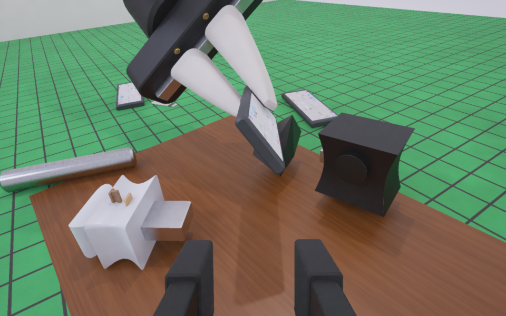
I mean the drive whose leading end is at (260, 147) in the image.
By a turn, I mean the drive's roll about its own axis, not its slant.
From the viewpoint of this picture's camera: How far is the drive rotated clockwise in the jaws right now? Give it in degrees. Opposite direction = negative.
9
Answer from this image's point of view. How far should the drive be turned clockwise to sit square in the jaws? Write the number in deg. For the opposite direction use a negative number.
-9
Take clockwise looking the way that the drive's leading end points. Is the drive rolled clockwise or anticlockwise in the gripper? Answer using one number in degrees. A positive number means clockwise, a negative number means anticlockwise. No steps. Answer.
-9
